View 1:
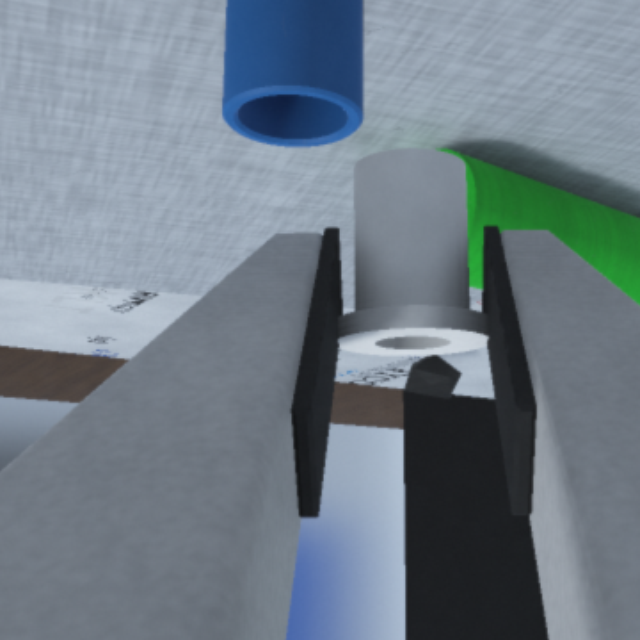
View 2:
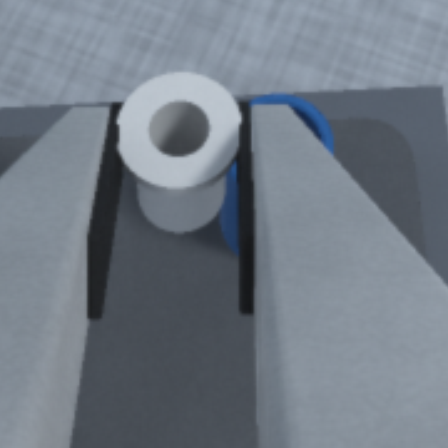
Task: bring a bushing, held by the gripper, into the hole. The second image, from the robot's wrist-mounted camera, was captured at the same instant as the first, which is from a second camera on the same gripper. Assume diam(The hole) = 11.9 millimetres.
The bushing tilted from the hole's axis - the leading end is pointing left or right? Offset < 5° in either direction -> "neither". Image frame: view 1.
neither
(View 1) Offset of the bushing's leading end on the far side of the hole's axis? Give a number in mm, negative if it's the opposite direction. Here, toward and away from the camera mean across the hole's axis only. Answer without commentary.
-11.0
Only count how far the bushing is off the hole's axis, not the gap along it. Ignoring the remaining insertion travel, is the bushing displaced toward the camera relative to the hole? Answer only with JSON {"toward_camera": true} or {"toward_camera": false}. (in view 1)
{"toward_camera": true}
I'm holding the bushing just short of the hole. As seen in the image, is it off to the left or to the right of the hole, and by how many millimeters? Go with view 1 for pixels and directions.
To the right, 11.8 mm
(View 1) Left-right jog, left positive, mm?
11.8 mm
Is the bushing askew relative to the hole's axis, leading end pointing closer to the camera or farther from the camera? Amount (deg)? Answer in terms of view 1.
2° closer
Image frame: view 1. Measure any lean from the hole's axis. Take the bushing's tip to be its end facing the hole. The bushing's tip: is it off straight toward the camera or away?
Toward, by 2°.
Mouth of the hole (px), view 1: [293, 120]
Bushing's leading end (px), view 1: [409, 168]
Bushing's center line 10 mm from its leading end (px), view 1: [411, 270]
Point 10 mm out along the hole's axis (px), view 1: [291, 208]
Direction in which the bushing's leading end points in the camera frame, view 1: [-0.02, -0.97, 0.23]
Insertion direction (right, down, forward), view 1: [-0.01, -0.96, 0.27]
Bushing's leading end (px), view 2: [181, 190]
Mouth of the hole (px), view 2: [278, 144]
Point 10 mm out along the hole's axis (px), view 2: [281, 112]
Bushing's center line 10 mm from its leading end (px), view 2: [180, 155]
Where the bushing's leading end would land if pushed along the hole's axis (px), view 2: [182, 219]
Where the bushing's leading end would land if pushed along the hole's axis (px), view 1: [408, 75]
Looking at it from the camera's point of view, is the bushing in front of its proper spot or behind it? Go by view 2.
front
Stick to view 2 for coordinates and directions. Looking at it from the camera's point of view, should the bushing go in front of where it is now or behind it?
behind
